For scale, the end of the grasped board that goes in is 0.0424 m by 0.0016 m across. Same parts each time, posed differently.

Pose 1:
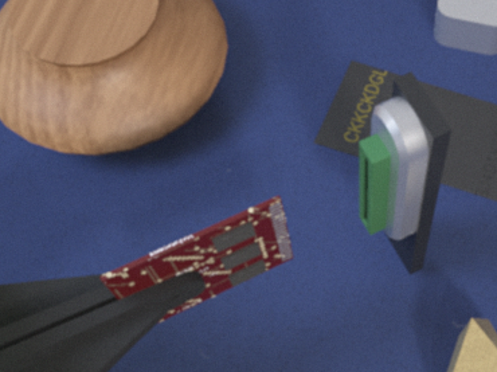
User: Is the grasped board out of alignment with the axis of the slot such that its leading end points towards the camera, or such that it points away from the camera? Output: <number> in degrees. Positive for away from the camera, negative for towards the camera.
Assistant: 0

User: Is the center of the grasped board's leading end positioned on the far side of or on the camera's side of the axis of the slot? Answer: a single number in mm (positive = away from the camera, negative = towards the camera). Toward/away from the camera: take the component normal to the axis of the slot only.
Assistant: 0.0
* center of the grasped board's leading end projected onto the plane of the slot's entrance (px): (364, 192)

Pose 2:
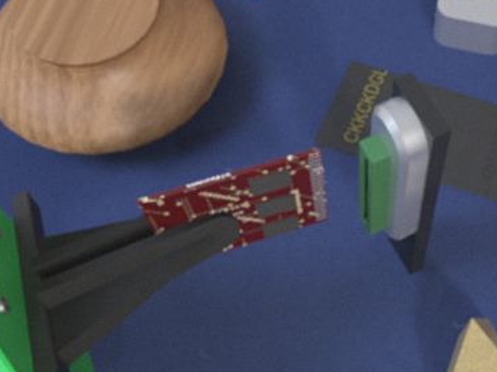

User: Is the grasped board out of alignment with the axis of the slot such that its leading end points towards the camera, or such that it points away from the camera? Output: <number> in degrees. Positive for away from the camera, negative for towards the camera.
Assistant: -4

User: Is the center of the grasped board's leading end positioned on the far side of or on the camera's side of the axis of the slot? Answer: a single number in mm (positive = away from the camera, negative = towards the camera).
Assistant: -1.0
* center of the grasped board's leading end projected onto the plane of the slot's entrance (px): (355, 171)

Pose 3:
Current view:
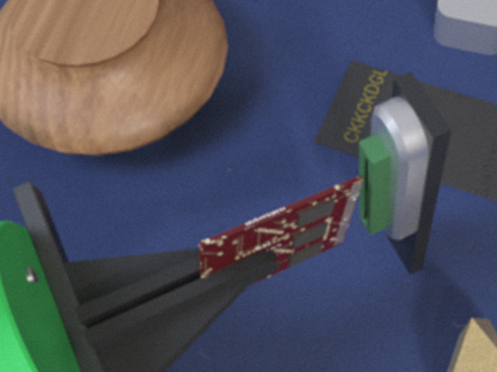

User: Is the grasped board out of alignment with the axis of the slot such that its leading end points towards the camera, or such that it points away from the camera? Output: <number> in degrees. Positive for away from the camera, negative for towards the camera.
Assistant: 10

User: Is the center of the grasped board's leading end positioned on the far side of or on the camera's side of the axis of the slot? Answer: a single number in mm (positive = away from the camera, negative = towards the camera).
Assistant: 6.7
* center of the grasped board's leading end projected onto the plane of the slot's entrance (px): (365, 204)

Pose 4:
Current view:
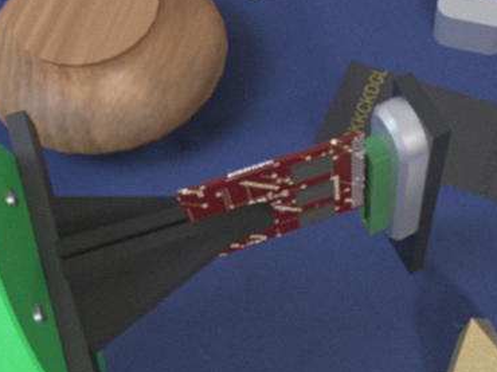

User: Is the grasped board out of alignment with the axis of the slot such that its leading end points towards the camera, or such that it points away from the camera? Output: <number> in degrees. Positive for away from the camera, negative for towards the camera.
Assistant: -2

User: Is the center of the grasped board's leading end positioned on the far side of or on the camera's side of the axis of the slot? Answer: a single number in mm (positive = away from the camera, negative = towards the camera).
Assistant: -13.6
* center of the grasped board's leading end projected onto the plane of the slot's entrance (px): (365, 170)

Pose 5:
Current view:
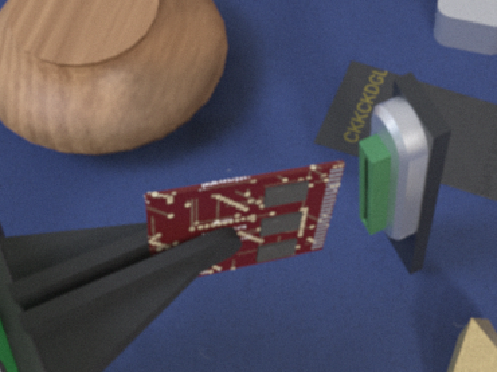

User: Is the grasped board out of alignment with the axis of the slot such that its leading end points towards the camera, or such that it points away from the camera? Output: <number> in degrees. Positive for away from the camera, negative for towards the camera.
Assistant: 9

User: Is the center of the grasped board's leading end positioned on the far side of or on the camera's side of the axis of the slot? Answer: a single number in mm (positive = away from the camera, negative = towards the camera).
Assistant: -13.8
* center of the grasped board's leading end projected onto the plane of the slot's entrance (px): (374, 188)

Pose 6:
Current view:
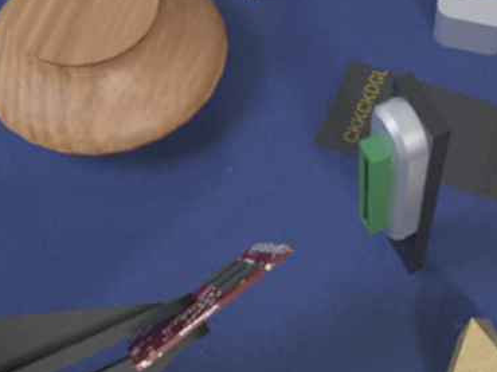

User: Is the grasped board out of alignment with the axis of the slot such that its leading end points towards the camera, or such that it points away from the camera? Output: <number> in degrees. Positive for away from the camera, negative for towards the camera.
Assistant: 6

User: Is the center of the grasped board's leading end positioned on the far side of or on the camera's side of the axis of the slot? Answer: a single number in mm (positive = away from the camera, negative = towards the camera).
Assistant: 1.9
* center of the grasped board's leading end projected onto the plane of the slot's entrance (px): (367, 202)
